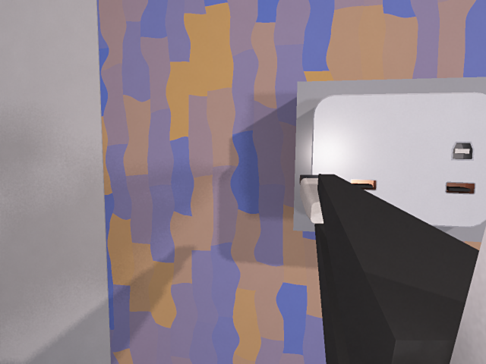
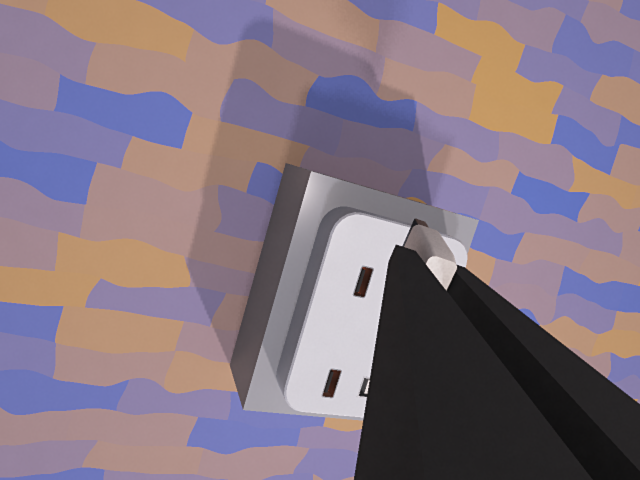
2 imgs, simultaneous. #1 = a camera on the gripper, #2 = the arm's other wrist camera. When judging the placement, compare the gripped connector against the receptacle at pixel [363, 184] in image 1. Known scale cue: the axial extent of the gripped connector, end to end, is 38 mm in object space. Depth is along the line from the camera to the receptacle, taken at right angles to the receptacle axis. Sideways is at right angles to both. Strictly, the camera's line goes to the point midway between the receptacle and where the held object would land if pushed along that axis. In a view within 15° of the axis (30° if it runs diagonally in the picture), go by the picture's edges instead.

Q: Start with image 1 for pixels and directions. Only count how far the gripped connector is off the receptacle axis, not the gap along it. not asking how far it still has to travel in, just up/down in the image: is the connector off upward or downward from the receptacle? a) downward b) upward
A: b
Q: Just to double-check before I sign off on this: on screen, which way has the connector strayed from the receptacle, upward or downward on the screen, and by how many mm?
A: Upward, 4.0 mm
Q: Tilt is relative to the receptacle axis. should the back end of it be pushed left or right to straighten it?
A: left
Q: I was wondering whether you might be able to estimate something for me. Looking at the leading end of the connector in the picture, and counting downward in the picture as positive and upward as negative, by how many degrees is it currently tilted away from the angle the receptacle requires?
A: -16°
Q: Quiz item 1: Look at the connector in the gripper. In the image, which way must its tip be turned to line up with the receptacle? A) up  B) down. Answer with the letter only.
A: B
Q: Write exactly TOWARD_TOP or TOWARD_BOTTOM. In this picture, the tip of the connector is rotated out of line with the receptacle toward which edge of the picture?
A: TOWARD_TOP
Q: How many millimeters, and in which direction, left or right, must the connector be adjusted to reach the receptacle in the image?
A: 25.8 mm, right
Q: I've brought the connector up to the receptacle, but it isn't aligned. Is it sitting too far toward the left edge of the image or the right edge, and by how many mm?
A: The left edge, 25.8 mm
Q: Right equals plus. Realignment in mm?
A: 25.8 mm
